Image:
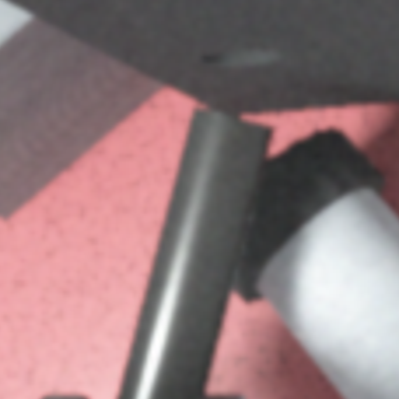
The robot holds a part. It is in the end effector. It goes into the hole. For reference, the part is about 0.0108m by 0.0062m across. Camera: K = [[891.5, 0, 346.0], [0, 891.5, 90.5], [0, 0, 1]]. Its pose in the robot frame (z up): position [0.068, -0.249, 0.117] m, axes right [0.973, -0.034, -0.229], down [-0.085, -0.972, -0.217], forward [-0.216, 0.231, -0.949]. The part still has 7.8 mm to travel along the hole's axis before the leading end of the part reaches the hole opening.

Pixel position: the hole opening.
(241, 58)

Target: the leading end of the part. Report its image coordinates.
(234, 116)

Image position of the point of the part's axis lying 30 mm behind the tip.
(173, 348)

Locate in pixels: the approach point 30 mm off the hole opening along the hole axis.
(243, 295)

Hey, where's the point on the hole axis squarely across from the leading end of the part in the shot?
(242, 117)

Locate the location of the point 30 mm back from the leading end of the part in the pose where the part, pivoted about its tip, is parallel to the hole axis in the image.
(235, 362)

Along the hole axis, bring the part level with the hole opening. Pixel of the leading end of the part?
(234, 57)

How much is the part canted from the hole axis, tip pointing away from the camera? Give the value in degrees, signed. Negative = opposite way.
-12

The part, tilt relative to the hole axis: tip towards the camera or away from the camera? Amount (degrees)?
towards, 12 degrees

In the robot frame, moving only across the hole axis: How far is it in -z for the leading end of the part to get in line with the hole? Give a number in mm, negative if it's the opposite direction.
1

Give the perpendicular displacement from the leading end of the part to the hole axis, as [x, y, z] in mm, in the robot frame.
[0.7, 0.0, -0.8]

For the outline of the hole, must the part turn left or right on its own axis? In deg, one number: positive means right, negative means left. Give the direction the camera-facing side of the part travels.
-13

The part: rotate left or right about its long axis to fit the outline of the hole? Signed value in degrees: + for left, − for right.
13

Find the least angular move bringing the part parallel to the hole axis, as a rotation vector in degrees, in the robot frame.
[-6, 0, 18]

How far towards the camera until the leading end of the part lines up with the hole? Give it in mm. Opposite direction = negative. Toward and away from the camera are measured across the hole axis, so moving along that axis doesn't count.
-1

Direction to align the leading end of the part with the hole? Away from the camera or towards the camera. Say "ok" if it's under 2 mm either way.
ok

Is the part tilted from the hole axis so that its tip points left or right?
right

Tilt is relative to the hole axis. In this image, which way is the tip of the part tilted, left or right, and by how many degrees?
Right, 15 degrees
